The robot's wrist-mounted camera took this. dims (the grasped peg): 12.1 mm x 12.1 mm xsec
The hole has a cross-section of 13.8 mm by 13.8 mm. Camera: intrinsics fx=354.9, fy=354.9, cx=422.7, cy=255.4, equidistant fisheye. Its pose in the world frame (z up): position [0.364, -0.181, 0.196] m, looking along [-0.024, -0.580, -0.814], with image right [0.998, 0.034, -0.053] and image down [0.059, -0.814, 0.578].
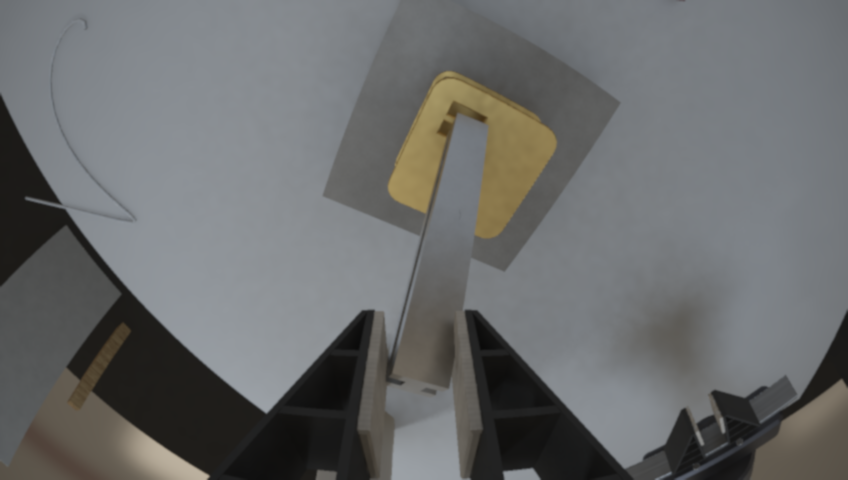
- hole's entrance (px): (462, 125)
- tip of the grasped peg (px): (467, 131)
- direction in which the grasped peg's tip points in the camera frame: [0.20, -0.80, 0.57]
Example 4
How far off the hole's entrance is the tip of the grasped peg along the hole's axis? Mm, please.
Unclear from nearly end-on: about 0 to 7 mm. A look from the side would help.
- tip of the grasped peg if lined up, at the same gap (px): (462, 128)
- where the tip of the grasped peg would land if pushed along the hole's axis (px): (466, 127)
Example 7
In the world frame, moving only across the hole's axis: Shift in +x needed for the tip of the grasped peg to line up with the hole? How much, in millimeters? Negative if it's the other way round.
-2
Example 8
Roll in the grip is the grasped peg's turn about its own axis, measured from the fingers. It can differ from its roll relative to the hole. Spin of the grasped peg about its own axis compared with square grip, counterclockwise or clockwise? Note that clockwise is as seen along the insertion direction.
clockwise
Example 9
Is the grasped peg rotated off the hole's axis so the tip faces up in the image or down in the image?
up
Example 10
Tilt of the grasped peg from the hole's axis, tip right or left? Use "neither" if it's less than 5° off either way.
right
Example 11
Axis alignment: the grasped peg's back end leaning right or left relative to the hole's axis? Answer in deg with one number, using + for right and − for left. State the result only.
-9
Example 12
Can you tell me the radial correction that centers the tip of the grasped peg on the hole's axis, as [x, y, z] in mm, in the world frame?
[-1.6, 0.9, 0.0]
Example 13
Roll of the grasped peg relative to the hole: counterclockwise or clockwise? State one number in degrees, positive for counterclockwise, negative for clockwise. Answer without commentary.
5
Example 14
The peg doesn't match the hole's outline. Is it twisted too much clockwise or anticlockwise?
anticlockwise
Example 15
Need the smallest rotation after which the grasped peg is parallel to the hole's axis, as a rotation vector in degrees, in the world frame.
[-19, 8, 0]
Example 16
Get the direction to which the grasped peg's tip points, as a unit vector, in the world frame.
[0.14, 0.33, -0.93]
